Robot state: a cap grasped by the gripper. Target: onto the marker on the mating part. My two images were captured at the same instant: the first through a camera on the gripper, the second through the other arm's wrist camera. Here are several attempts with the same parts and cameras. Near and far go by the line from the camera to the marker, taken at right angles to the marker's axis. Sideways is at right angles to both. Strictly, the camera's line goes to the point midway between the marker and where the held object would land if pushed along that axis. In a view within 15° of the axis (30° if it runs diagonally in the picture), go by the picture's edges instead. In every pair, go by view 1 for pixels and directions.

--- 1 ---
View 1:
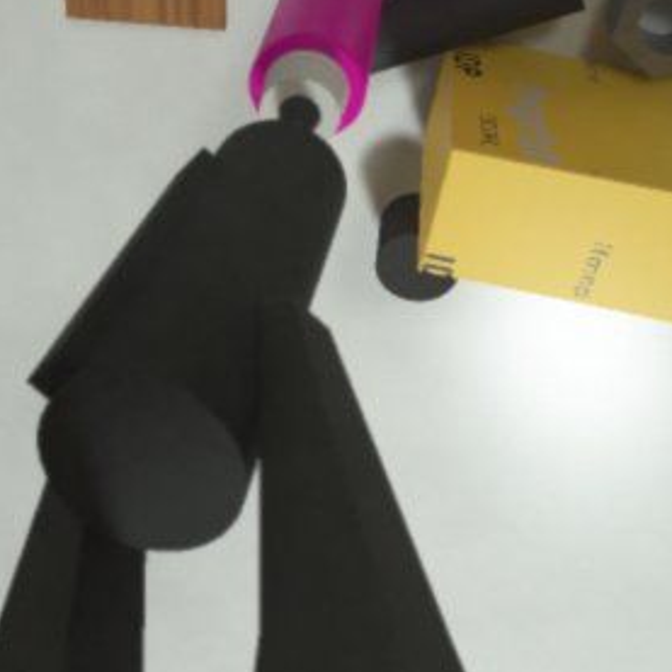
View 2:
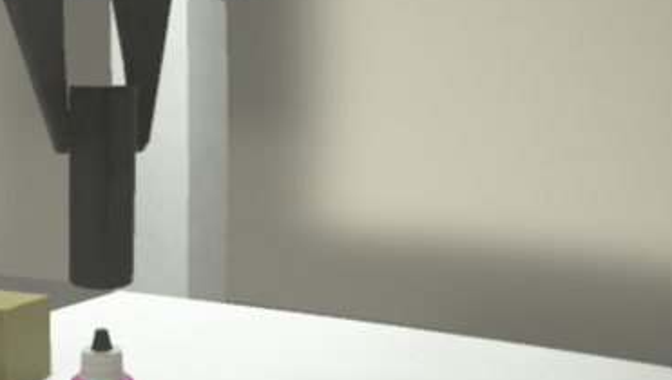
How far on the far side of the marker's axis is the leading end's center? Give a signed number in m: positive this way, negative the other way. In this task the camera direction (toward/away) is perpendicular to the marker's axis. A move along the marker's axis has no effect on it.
-0.0002

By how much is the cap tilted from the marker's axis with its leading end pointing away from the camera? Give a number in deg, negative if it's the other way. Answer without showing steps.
5

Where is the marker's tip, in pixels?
(294, 133)

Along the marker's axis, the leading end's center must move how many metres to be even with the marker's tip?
0.0147 m

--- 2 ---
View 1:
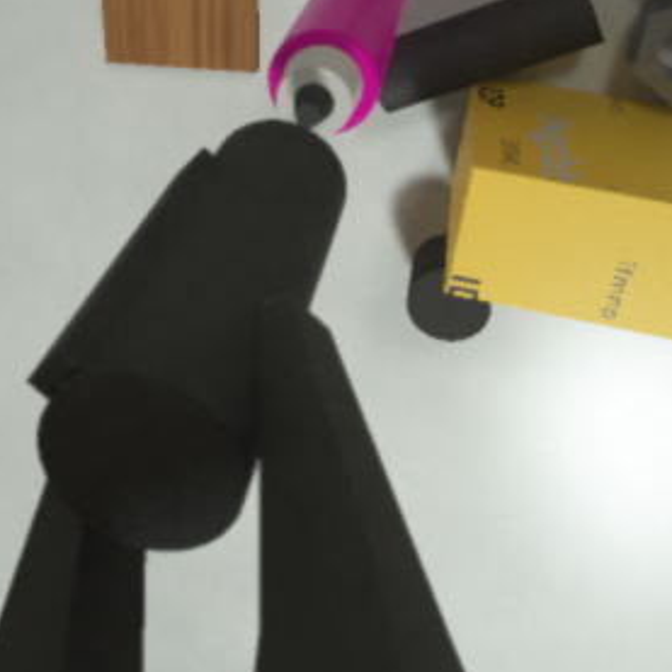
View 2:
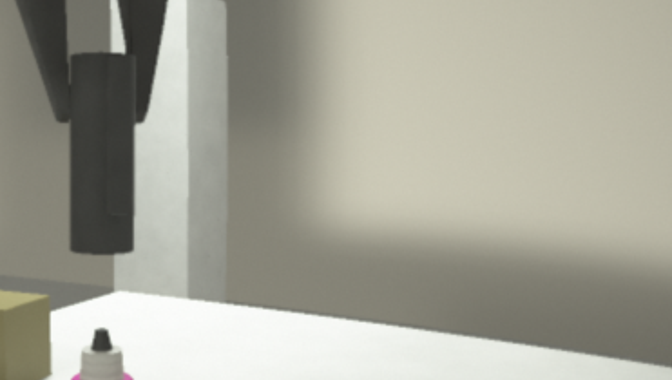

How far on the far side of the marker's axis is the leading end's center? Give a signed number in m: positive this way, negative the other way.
0.0005

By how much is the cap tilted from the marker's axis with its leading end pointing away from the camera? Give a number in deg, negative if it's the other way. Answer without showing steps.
0

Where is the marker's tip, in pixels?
(307, 116)

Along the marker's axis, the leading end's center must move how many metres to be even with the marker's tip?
0.0235 m

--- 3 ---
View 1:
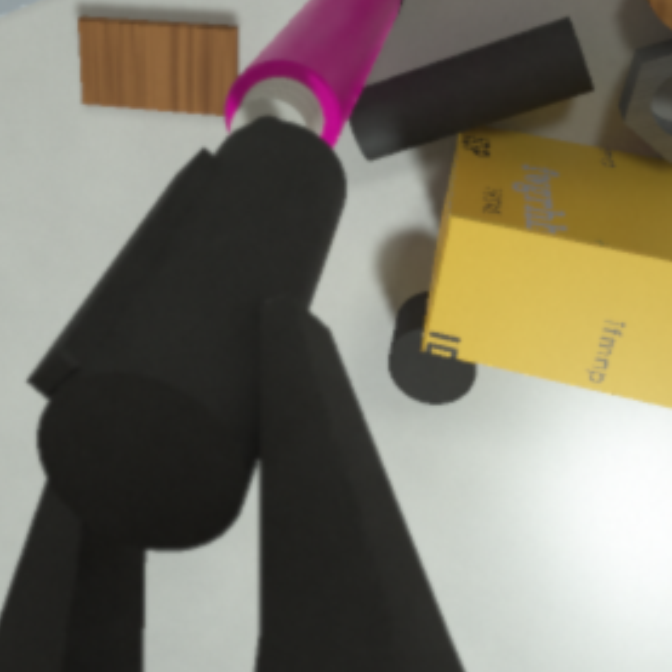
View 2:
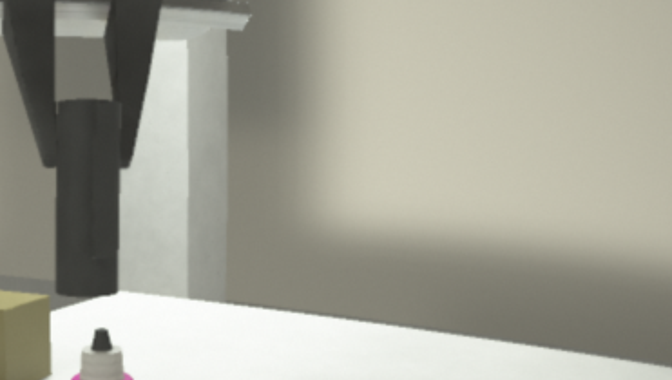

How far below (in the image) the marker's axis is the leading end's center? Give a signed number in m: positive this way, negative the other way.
0.0006

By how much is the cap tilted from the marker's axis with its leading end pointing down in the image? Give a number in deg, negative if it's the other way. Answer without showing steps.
-4

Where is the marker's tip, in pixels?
(260, 149)

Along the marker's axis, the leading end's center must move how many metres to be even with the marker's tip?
0.0104 m

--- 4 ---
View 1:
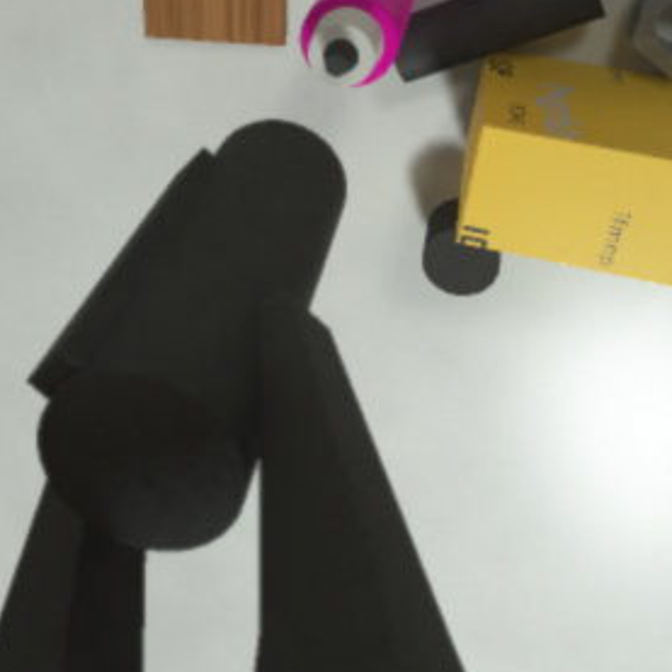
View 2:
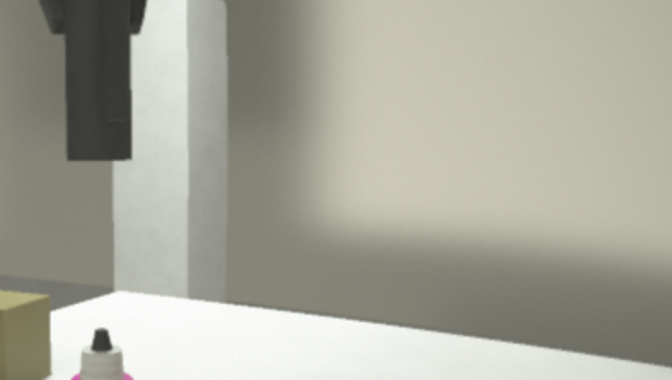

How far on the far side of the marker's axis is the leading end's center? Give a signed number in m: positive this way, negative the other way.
0.0000

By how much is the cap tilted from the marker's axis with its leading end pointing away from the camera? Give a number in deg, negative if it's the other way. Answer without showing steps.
0

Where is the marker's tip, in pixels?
(336, 66)

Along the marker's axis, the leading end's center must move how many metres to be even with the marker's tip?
0.0495 m

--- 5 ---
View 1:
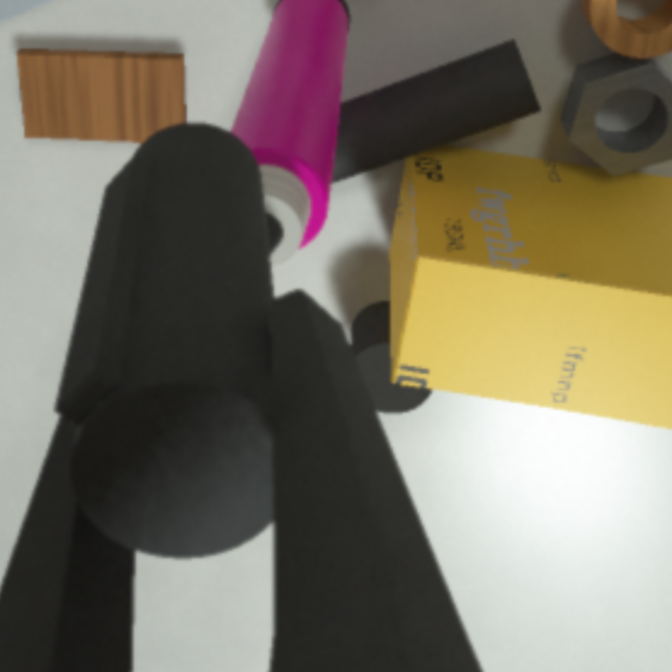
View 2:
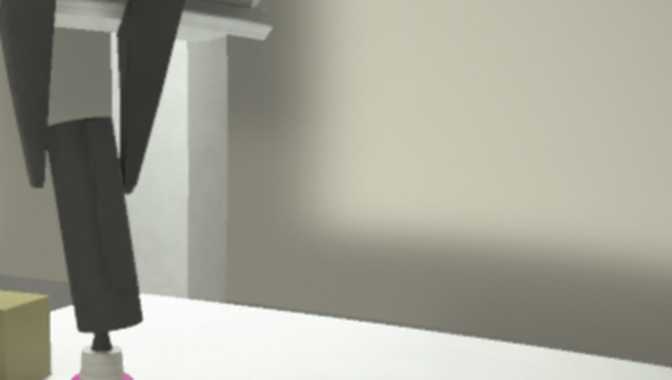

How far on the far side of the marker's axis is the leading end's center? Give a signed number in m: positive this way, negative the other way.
-0.0095

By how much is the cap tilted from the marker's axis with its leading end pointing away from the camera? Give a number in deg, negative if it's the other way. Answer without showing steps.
3

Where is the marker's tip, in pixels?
(256, 251)

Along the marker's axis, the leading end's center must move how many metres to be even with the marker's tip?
0.0045 m

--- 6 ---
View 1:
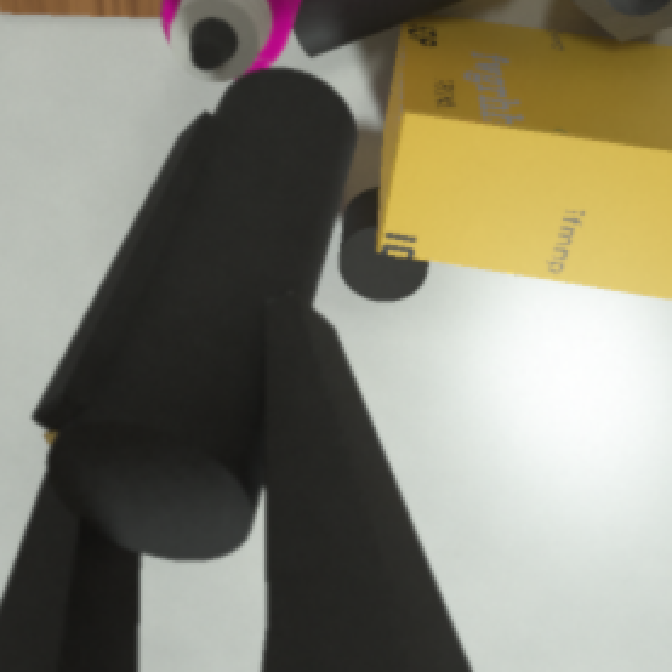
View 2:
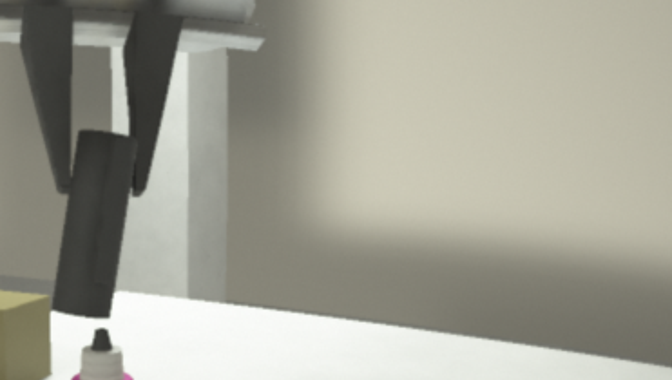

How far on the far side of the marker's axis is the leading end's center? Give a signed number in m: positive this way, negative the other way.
0.0044

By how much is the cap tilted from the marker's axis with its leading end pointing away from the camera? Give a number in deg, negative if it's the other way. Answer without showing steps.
-11

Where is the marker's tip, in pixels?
(205, 56)

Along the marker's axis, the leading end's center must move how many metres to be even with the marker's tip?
0.0020 m
